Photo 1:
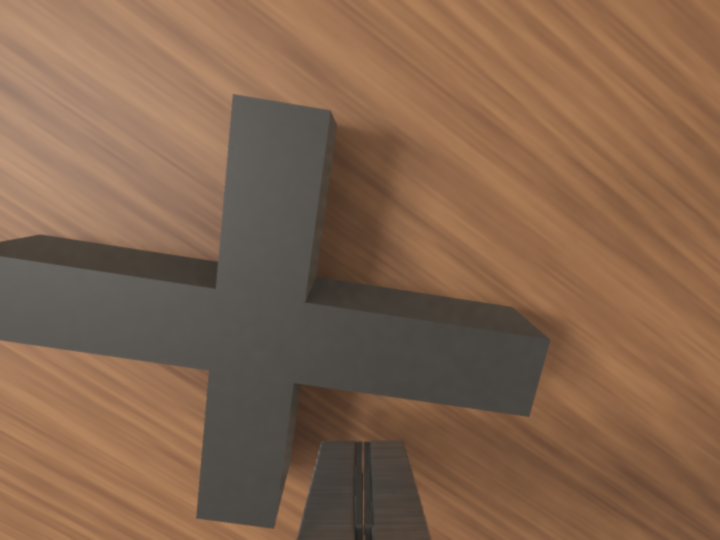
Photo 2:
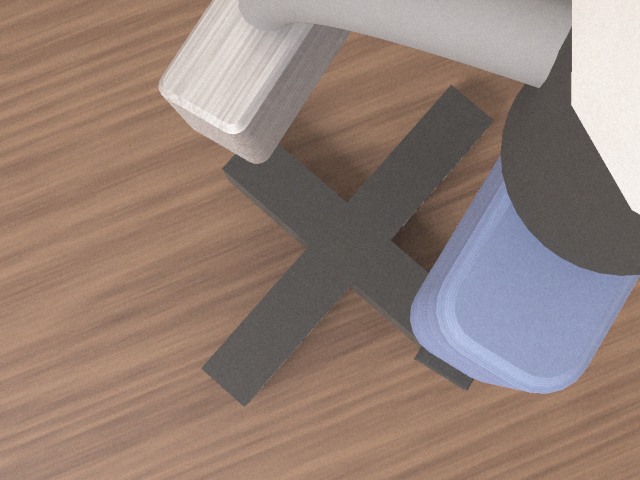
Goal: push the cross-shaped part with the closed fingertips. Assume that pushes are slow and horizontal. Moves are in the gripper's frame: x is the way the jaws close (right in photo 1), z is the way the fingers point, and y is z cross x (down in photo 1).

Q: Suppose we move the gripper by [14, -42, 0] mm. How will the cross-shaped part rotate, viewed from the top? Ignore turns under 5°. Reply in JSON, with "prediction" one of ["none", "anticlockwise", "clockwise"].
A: {"prediction": "anticlockwise"}

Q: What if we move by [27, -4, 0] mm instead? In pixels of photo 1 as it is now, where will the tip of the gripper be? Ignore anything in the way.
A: [475, 456]

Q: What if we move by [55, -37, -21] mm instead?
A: [673, 367]

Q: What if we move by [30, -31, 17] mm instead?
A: [473, 324]

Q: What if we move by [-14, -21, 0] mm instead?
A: [302, 393]
